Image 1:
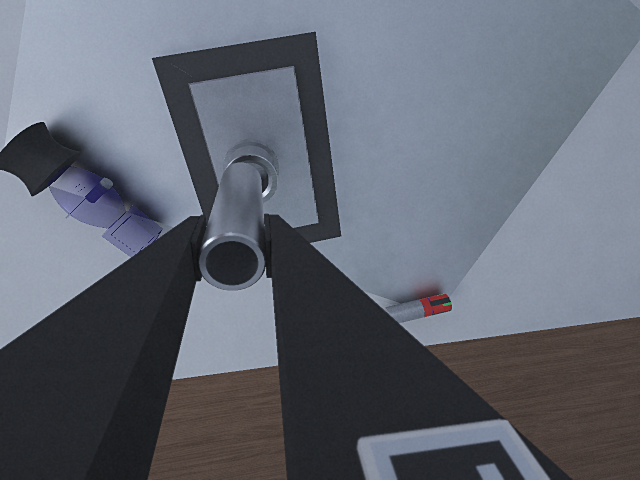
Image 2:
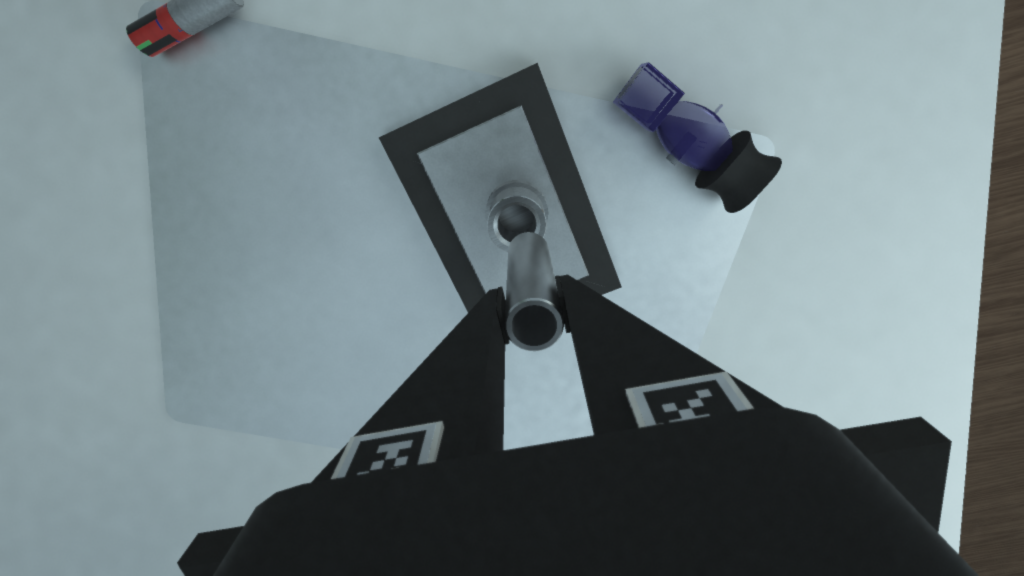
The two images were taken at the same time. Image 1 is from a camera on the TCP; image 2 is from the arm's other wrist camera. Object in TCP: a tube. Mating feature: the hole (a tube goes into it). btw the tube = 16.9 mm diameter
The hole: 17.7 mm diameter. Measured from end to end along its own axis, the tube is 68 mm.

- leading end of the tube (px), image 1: [241, 181]
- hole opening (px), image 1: [251, 181]
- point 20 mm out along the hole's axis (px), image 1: [250, 194]
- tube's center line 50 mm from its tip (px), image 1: [236, 231]
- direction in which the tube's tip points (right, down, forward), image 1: [-0.16, -0.43, 0.89]
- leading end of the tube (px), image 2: [528, 252]
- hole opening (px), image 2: [516, 225]
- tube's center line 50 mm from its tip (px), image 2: [532, 300]
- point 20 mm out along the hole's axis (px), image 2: [516, 237]
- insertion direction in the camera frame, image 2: [0.01, -0.37, 0.93]
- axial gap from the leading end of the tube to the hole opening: 21.7 mm
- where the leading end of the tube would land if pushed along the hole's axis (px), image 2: [527, 237]
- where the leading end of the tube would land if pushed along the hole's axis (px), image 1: [243, 168]
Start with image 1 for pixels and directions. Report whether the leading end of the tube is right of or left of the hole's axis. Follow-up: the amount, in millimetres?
left, 4.2 mm
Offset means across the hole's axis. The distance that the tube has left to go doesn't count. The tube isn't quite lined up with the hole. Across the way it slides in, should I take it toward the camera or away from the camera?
away
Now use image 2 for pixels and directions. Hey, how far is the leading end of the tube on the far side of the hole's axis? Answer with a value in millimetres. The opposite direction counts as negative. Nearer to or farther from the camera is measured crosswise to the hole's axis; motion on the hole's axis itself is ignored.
5.8
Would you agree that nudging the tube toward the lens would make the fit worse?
No
